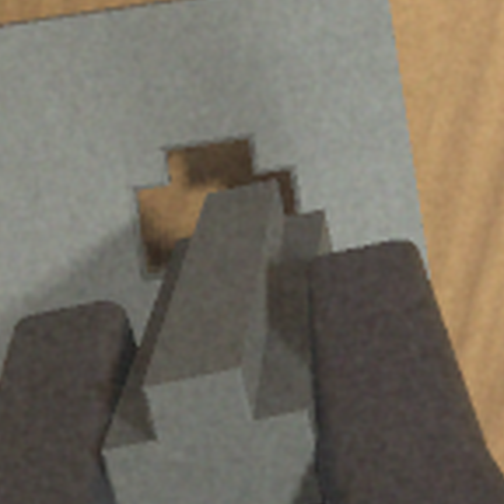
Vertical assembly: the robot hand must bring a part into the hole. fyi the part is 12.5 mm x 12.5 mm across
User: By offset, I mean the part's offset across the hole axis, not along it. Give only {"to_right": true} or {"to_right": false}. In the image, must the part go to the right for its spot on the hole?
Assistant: {"to_right": false}
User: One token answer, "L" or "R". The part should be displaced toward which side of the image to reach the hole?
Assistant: L
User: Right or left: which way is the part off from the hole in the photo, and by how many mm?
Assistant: Right, 4.1 mm
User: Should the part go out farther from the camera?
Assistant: Yes
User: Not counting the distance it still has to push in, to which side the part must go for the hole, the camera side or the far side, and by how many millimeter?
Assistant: To the far side, 1.4 mm.
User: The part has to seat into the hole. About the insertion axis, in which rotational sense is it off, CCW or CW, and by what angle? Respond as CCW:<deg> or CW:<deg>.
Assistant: CCW:4
